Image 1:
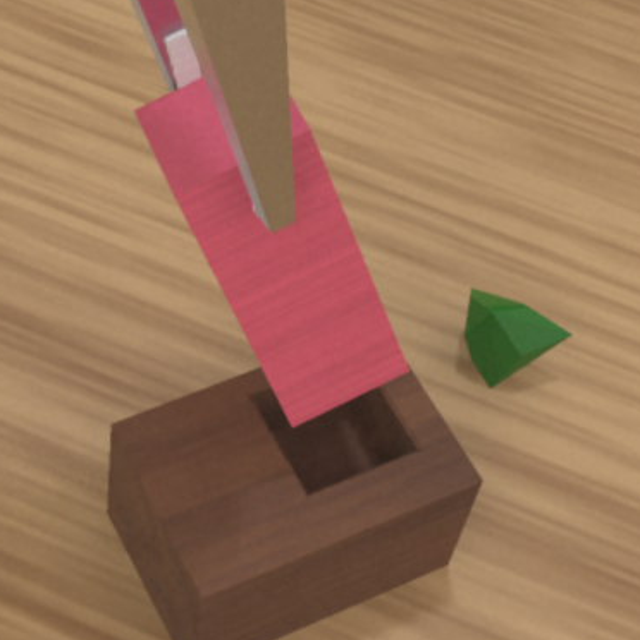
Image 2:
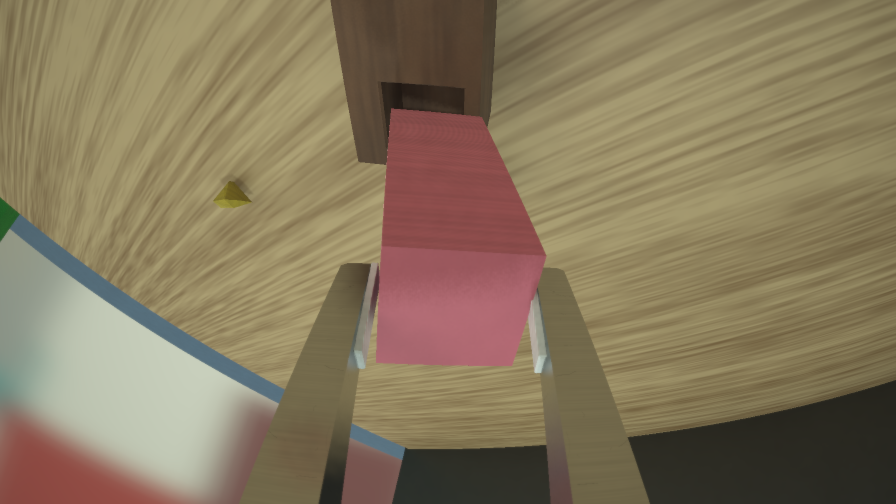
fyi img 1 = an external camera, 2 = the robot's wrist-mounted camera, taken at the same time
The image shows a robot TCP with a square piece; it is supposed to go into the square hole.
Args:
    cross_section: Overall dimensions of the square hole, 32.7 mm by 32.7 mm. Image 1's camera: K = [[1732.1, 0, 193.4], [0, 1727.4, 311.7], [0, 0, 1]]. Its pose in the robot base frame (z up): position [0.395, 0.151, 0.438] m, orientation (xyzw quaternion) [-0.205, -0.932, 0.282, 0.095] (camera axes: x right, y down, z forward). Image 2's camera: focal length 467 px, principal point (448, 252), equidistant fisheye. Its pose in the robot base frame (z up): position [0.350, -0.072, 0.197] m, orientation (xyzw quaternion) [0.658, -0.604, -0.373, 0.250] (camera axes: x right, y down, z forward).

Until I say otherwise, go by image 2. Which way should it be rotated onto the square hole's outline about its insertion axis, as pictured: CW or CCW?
CCW

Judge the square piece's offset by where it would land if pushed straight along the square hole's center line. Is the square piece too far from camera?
No

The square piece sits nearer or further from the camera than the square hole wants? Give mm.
Nearer, 2.6 mm.

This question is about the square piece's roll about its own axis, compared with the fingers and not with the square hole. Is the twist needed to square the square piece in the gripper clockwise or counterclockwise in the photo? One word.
counterclockwise

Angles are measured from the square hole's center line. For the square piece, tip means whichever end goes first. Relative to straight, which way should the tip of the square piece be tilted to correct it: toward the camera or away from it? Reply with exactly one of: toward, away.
toward

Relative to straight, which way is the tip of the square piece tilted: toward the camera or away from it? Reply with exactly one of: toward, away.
away

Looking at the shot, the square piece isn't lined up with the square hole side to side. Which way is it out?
Right

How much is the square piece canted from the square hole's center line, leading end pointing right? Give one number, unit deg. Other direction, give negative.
-9
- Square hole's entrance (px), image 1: (333, 420)
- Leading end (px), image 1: (328, 355)
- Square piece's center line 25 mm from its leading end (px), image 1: (300, 294)
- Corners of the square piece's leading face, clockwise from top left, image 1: (251, 341), (362, 287), (409, 370), (292, 427)
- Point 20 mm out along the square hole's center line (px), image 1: (343, 380)
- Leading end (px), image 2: (431, 154)
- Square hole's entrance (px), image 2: (423, 120)
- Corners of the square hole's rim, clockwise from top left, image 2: (380, 83), (464, 89), (462, 155), (387, 147)
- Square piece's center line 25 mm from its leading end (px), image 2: (436, 183)
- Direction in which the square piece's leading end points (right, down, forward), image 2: [-0.09, -0.57, 0.82]
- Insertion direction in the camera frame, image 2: [0.19, -0.78, 0.60]
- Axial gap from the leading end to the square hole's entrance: 20.2 mm
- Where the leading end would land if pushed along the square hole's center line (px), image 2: (442, 121)
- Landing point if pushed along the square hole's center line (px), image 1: (318, 397)

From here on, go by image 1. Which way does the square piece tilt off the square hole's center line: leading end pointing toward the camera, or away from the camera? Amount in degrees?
1° toward
